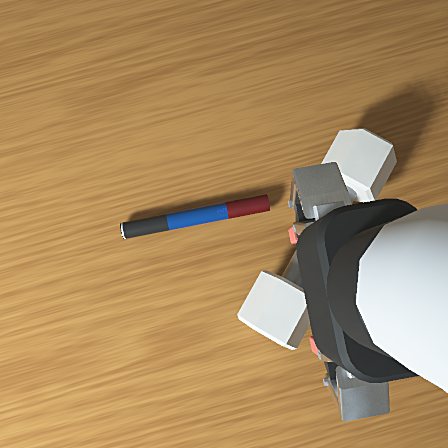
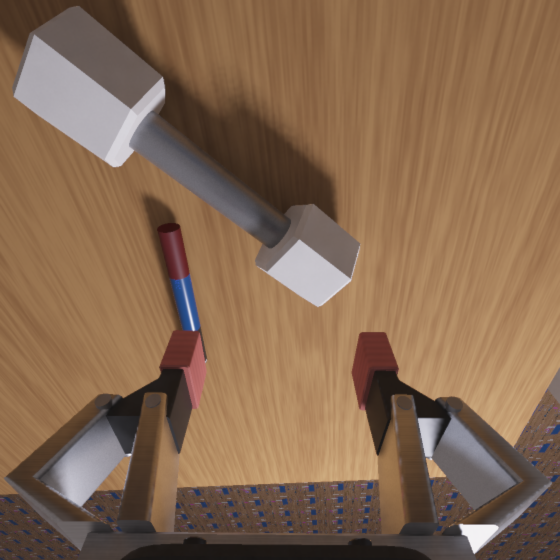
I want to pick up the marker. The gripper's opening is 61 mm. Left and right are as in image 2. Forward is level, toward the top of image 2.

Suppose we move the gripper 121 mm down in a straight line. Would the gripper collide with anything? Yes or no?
Yes
